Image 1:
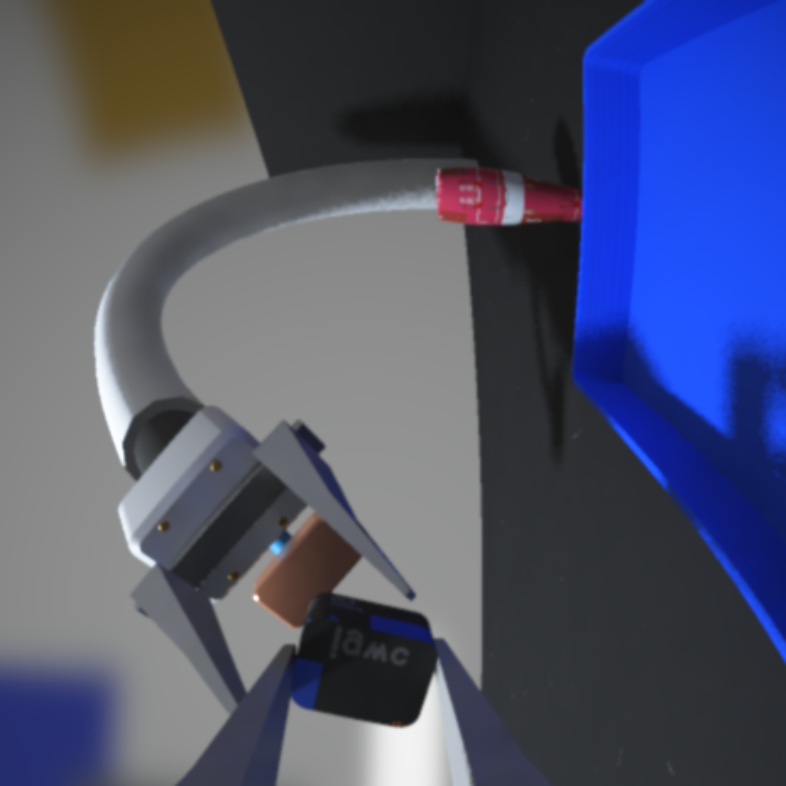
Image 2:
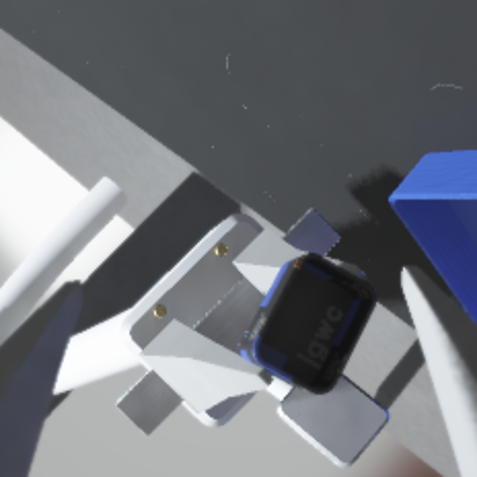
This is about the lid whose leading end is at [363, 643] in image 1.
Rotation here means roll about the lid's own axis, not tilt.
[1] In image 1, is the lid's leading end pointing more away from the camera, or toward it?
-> Away

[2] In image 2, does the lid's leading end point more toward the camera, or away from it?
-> Toward

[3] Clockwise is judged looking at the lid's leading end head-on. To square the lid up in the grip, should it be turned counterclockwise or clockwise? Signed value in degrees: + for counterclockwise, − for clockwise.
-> -16
